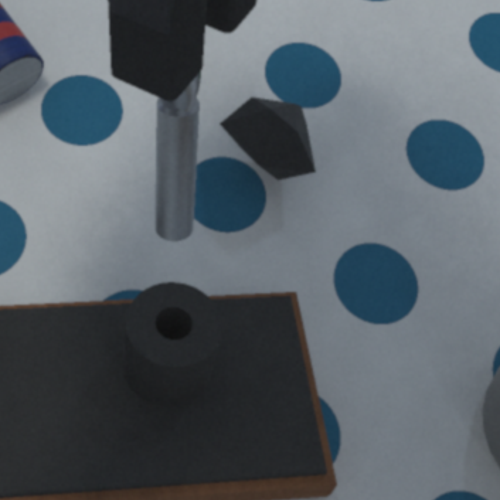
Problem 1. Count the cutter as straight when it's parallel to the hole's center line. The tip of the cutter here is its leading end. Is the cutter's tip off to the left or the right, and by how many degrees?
The right, 5°
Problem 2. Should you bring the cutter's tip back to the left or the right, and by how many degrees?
The left, 5°
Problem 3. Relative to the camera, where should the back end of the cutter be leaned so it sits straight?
Toward the camera
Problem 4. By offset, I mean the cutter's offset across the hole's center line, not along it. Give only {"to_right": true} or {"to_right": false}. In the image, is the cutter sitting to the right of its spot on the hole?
{"to_right": false}
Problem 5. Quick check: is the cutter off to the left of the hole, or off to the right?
It's off to the left.
